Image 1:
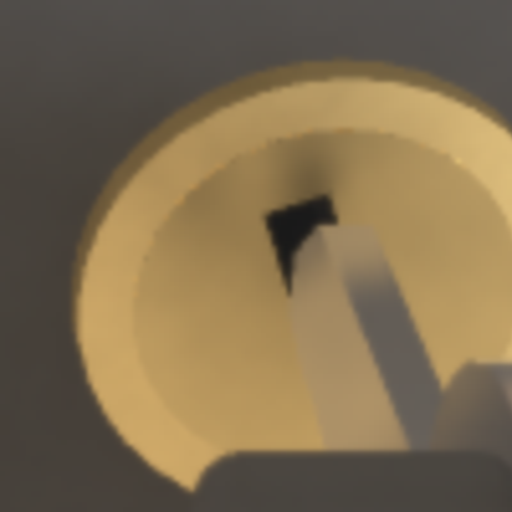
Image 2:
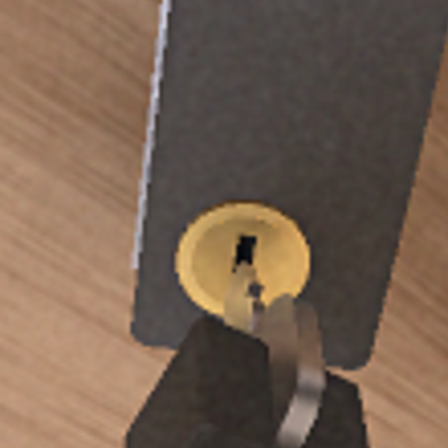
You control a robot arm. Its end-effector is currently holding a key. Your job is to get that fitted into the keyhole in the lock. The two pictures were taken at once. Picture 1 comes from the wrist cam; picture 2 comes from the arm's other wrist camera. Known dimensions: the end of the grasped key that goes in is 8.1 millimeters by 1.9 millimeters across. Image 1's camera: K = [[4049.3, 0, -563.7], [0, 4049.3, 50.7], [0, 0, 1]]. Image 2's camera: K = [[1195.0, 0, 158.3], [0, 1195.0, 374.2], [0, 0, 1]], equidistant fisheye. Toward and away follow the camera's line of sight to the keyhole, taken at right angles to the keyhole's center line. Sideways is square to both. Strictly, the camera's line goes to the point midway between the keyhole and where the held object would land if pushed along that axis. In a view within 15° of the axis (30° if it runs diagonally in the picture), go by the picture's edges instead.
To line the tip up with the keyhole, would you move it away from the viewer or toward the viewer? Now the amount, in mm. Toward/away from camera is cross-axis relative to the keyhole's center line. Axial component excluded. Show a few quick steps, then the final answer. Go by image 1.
Image 1: tip at (317, 283), keyhole at (327, 302)
Image 2: tip at (243, 270), keyhole at (243, 263)
Let g be the gap along the axis, d the offset away from image 1's camera, and s the offset to the right in image 1
s ≈ 0.0 mm
In image 1 it looks -0.8 mm out along the axis: 0.52 g + 0.86 d = -0.8
In image 2 it looks 0.9 mm out along the axis: 0.49 g - 0.87 d - 0.09 s = 0.9
Solving: g = 0.1 mm, d = -1.0 mm
So: away, 1.0 mm
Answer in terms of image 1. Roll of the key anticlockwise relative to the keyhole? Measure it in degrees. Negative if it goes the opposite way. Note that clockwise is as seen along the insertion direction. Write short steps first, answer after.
Across its tip, its midline runs from (291, 283) to (343, 283)
Matched to the keyhole, that would run from (292, 291) to (343, 275)
So it's rolled about 20° clockwise
So: -20
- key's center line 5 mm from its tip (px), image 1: (345, 354)
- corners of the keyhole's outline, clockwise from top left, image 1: (262, 213), (329, 192), (390, 390), (325, 410)
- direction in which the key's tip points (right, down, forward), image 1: [0.00, -0.44, 0.90]
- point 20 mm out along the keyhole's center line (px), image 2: (245, 344)
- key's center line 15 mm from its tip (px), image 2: (246, 328)
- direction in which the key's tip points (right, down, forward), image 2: [0.03, -0.56, 0.83]
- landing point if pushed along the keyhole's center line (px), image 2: (243, 269)
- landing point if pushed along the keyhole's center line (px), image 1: (316, 281)
